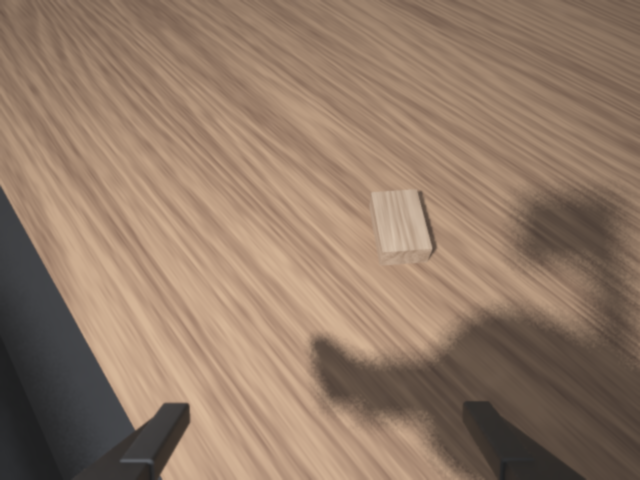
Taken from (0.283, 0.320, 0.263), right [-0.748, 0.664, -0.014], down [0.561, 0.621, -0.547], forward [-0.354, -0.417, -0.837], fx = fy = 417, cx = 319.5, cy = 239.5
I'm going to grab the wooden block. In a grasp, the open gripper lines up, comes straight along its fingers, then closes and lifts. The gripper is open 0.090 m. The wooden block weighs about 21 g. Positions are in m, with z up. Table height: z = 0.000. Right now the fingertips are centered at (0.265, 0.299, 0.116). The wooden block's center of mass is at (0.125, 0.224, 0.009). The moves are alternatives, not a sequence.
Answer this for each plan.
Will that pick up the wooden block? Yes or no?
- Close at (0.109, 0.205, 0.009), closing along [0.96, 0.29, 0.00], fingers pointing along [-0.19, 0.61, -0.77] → No
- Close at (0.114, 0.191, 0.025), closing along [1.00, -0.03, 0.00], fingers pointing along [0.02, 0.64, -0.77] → No
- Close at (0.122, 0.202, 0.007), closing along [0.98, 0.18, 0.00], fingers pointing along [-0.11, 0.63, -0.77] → No
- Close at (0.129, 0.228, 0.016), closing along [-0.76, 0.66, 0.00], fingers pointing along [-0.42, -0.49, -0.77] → Yes
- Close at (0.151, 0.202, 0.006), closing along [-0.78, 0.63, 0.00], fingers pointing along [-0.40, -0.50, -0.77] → No
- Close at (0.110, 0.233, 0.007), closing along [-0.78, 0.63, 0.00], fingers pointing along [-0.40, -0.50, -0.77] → Yes
